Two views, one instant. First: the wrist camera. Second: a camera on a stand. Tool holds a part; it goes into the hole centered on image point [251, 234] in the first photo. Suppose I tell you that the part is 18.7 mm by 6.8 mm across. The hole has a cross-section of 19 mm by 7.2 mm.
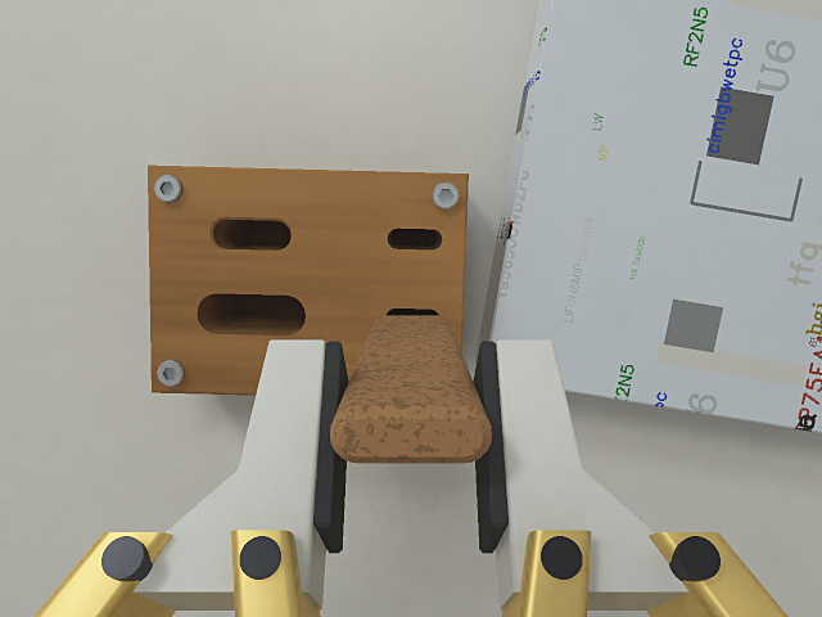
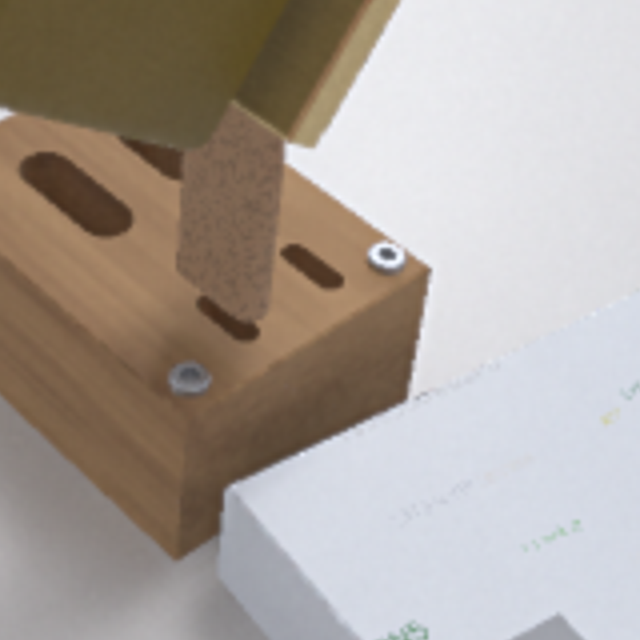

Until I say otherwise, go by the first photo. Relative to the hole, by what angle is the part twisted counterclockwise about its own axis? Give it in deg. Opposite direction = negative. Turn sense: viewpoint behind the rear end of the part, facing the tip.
1.5

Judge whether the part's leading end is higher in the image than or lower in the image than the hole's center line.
Lower

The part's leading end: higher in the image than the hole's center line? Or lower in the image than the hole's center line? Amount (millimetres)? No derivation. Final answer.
Lower, 22 mm

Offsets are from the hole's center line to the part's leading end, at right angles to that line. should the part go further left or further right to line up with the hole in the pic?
further left

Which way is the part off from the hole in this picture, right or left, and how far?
Right, 39 mm
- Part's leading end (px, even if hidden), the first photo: (411,328)
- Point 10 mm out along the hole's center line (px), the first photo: (241,235)
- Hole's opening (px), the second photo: (158,149)
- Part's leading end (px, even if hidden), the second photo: (221,292)
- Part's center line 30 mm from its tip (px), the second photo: (233,152)
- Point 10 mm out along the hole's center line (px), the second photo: (160,106)
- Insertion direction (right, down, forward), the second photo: [0.01, 0.74, 0.67]
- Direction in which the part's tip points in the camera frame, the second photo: [0.01, 0.74, 0.67]
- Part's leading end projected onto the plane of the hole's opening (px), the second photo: (219,320)
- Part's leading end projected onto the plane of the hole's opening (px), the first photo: (411,325)
